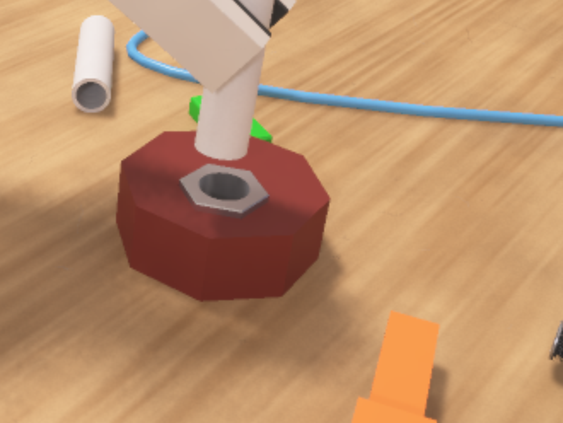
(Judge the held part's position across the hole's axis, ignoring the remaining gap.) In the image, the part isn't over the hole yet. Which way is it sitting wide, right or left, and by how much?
Left, 2.6 mm
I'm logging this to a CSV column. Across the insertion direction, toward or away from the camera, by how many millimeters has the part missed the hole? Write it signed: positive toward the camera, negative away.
11.4
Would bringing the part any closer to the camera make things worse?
Yes
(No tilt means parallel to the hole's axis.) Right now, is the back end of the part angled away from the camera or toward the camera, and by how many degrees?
Away from the camera, 5 degrees
